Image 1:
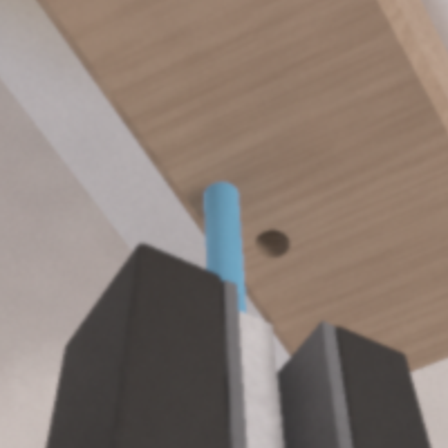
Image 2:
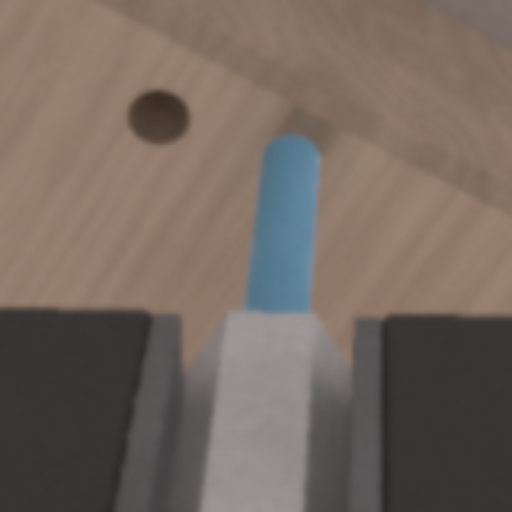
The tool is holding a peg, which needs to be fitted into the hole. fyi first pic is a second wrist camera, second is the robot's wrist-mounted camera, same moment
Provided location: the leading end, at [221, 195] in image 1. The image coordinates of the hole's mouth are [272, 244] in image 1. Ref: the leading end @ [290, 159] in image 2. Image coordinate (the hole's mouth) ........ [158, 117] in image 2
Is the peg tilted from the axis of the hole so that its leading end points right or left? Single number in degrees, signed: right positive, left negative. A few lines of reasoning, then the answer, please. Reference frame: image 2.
Leading end at [290, 159]
30 mm back along its center line: [265, 428]
If it were straight, that would be at [285, 428]
The difference has a component of 20.1 px left
At about 17.51 px/mm, that's 20.1 / 17.51 = 1.1 mm
Its rear end leans asin(1.1 / 30) = 2° that way, so its leading end points right
Answer: 2
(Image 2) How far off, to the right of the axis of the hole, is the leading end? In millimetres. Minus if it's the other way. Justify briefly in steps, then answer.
Leading end at [290, 159], hole at [158, 117]
Gap along the axis ≈ 0.2 mm
Pushed straight in, it lands at [290, 158]
Its miss has a component of 134.6 px right
Scale that way ≈ 14.0 px/mm
Offset = 134.6 / 14.0 = 9.6 mm
Answer: 9.6
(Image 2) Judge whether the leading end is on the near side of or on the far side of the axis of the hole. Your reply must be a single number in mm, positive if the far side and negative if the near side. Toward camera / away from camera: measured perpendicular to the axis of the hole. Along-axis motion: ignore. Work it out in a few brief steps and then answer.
Image 2: leading end at [290, 159], hole at [158, 117]
Image 1: leading end at [221, 195], hole at [272, 244]
Let g be the gap along the axis, d the offset away from image 2's camera, and s the offset to the right in image 2
s ≈ 9.6 mm
In image 2 it looks 1.7 mm out along the axis: 0.5 g + 0.87 d - 0.07 s = 1.7
In image 1 it looks -6.1 mm out along the axis: 0.63 g - 0.6 d - 0.49 s = -6.1
Solving: g = 0.2 mm, d = 2.6 mm
Answer: 2.6
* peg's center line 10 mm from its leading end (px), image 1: [223, 249]
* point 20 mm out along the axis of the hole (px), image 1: [277, 358]
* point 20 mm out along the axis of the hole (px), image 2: [134, 278]
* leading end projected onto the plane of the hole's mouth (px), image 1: [221, 194]
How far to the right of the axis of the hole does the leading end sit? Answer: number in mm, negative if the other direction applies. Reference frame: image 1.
-6.1
